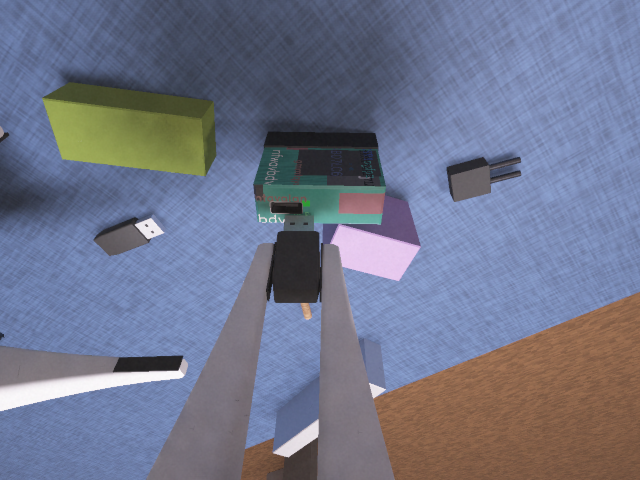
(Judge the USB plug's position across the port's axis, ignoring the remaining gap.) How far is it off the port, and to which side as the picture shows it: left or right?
6 mm to the right
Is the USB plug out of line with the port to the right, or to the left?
right
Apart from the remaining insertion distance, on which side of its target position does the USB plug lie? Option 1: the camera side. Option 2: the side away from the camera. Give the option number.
2
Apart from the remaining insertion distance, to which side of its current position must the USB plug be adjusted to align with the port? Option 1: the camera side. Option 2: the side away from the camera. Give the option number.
1
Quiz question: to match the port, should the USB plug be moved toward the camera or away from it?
Toward it
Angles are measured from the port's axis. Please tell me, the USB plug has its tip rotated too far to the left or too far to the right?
Too far to the left.
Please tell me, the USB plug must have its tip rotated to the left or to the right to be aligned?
To the right.
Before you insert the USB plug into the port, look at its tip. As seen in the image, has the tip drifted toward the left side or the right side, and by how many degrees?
The left side, 1.9 degrees
